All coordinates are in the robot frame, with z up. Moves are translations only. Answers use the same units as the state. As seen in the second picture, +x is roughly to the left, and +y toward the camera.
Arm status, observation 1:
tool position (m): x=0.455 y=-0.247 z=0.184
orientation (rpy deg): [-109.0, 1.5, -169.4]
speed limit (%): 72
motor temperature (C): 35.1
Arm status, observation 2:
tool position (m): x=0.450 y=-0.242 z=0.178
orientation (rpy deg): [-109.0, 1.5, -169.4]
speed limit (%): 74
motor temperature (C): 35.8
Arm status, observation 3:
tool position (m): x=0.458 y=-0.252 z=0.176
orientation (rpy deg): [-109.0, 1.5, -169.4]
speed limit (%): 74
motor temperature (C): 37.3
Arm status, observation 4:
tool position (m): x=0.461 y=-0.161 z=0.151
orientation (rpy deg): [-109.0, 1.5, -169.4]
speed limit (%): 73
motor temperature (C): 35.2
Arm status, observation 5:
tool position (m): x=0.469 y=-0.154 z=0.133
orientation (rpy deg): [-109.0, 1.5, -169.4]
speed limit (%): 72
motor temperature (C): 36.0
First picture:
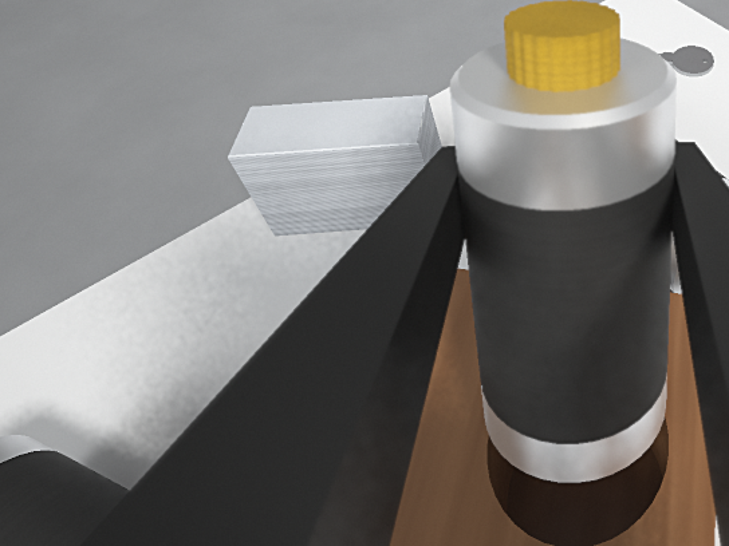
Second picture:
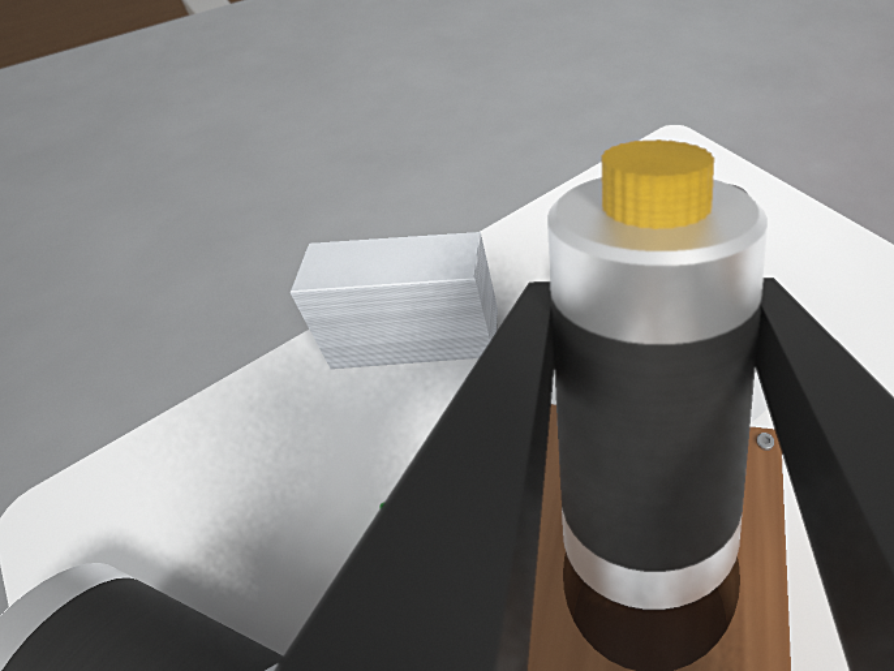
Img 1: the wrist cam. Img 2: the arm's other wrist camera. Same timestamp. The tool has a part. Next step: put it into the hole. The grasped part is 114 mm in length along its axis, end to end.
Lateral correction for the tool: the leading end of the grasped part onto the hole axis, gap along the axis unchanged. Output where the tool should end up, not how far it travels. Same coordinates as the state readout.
x=0.468 y=-0.149 z=0.133
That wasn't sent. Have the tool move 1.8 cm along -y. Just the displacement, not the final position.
x=0.000 y=-0.018 z=0.000
